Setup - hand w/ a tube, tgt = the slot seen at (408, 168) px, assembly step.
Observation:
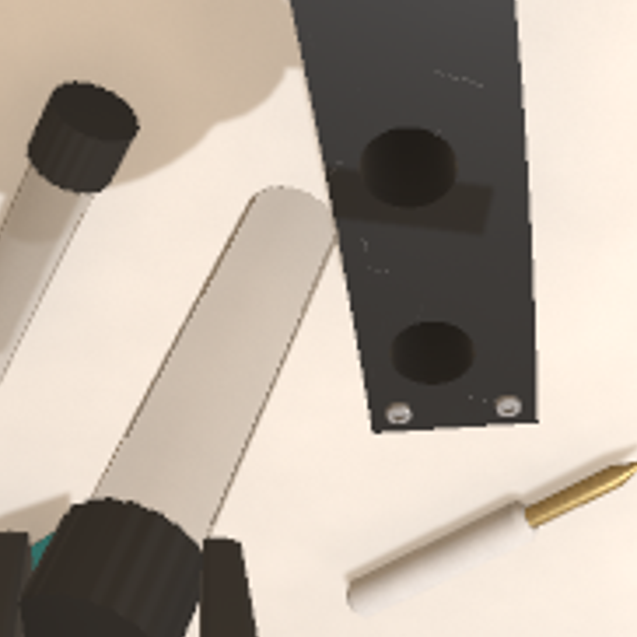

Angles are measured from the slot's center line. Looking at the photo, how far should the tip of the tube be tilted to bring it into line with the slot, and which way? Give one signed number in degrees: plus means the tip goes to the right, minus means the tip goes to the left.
-12.9°

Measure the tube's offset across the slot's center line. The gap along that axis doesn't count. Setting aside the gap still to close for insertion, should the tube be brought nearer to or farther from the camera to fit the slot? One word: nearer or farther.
nearer

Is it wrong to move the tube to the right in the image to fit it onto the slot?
No

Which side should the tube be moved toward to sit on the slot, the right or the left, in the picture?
right

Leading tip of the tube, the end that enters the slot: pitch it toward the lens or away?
Toward the lens
